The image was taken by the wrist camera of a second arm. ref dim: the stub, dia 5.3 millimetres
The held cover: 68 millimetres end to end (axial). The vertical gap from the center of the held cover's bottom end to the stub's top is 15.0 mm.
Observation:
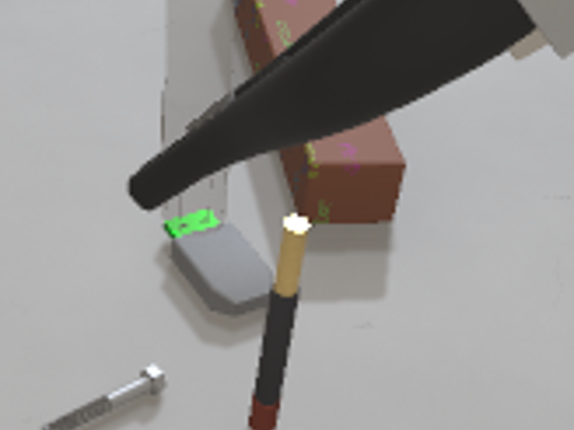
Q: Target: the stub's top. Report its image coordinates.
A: (296, 223)
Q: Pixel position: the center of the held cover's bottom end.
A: (194, 218)
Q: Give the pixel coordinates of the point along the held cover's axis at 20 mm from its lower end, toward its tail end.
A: (197, 128)
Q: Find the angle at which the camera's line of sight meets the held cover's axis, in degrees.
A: 53
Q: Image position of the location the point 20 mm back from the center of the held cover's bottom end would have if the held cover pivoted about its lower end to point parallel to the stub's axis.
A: (203, 130)
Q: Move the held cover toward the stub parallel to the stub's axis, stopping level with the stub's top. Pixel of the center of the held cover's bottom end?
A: (188, 277)
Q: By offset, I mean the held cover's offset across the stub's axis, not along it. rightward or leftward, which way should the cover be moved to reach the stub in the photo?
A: rightward
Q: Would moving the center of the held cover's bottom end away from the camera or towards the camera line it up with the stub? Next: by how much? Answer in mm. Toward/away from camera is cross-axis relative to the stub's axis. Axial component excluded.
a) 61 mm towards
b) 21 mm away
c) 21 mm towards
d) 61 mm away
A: b
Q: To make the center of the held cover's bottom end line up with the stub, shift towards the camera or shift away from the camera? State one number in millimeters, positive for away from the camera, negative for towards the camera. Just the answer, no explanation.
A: 21
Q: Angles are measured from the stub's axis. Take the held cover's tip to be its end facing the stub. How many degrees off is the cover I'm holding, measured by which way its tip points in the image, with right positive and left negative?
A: 3°
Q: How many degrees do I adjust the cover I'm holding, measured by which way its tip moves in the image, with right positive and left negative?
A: -3°
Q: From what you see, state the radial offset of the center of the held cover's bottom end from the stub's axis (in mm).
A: 29
